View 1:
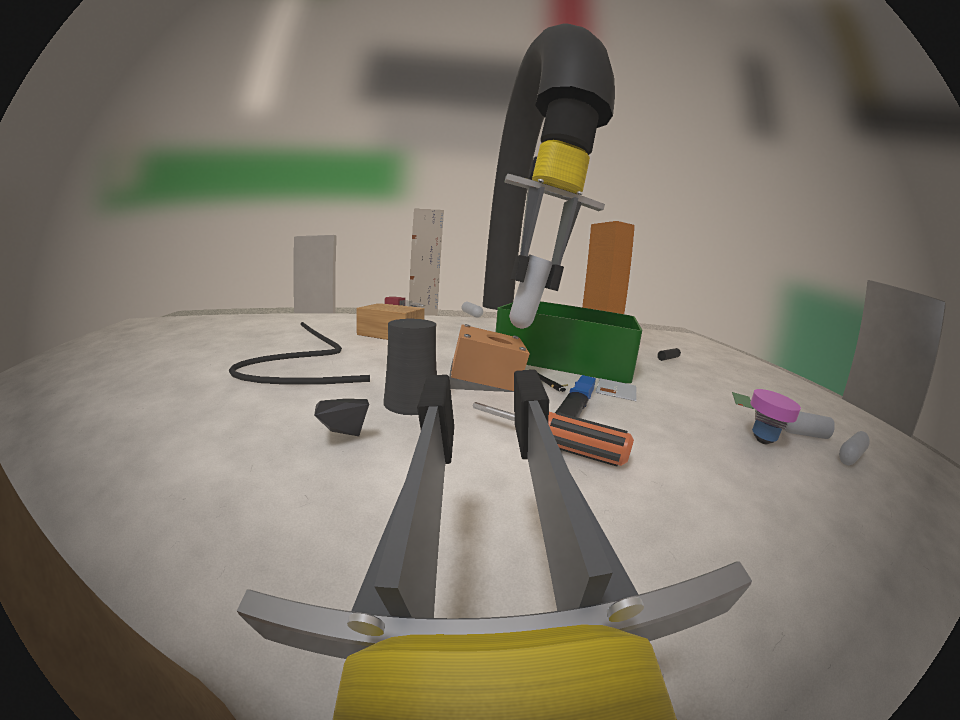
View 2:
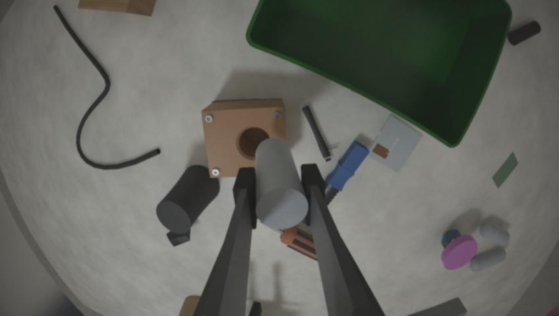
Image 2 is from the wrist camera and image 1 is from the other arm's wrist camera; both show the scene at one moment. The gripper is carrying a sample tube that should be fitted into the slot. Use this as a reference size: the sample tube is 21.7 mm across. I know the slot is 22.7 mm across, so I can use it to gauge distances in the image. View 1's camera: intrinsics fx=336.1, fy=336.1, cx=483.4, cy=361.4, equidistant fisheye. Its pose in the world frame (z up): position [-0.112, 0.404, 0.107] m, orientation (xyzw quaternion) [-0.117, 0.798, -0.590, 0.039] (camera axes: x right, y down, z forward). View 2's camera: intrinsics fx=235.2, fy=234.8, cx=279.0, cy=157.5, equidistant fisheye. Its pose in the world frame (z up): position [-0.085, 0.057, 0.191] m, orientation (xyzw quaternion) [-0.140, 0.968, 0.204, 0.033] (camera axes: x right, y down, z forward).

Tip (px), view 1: (518, 327)
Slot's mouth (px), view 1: (500, 339)
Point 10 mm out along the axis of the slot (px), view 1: (503, 328)
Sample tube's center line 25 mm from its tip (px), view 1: (527, 300)
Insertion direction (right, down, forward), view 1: [-0.24, 0.93, 0.28]
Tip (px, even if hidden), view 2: (272, 148)
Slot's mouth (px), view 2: (254, 143)
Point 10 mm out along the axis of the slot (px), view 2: (253, 148)
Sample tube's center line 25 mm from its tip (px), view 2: (275, 166)
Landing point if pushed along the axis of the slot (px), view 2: (271, 141)
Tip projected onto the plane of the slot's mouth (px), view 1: (514, 342)

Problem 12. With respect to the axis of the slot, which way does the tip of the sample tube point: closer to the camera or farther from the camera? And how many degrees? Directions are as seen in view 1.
2.5 degrees farther

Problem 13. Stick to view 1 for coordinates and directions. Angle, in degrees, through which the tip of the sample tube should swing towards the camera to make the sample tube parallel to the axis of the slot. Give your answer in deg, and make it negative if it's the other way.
2.5

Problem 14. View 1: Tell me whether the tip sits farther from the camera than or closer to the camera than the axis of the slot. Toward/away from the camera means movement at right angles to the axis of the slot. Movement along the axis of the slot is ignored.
Farther

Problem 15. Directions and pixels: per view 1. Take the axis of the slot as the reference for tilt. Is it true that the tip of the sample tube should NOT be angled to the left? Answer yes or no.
yes

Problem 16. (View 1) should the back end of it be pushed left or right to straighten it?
left

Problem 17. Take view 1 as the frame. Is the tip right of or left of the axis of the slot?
Right

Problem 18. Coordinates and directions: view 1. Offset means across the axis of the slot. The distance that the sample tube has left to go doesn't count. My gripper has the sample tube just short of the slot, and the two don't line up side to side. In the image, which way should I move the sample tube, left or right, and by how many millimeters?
Left, 11.9 mm

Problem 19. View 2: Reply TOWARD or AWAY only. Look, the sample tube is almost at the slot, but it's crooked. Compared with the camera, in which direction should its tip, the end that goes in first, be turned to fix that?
AWAY
